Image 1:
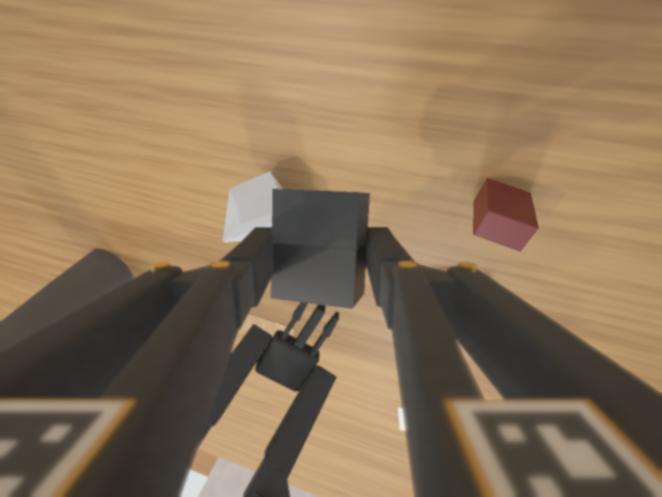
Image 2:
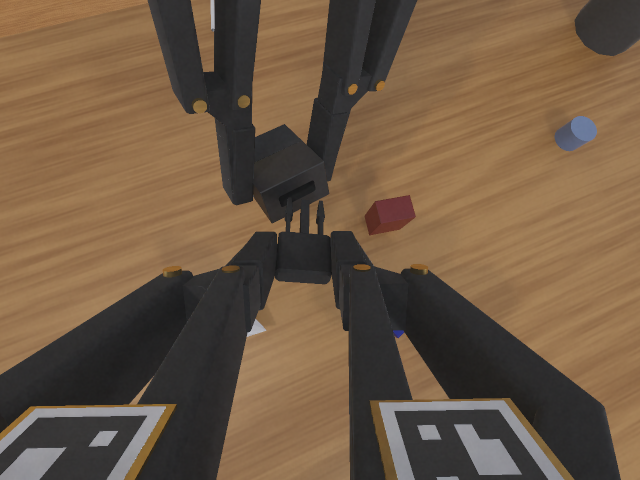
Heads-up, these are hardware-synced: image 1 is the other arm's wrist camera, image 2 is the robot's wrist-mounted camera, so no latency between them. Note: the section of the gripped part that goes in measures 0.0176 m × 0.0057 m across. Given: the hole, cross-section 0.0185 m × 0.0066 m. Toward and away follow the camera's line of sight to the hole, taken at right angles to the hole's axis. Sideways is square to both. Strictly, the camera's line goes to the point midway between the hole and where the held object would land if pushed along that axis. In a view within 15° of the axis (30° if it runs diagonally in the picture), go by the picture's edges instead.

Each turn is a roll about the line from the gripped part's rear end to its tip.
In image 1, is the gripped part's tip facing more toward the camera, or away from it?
toward
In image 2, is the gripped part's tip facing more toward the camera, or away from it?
away
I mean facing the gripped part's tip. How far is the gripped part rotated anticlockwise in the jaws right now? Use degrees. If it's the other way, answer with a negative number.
+8.6
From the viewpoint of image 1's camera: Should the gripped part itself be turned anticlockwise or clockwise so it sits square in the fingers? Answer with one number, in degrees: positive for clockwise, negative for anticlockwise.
+8.6
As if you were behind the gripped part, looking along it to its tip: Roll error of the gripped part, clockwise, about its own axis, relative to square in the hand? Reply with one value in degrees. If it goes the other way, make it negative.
+8.6
